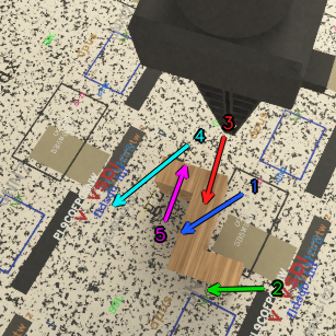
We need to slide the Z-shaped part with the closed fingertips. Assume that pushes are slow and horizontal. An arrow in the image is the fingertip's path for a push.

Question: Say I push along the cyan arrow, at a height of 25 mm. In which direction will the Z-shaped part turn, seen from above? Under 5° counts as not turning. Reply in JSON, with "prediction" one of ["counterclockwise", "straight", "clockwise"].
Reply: {"prediction": "counterclockwise"}
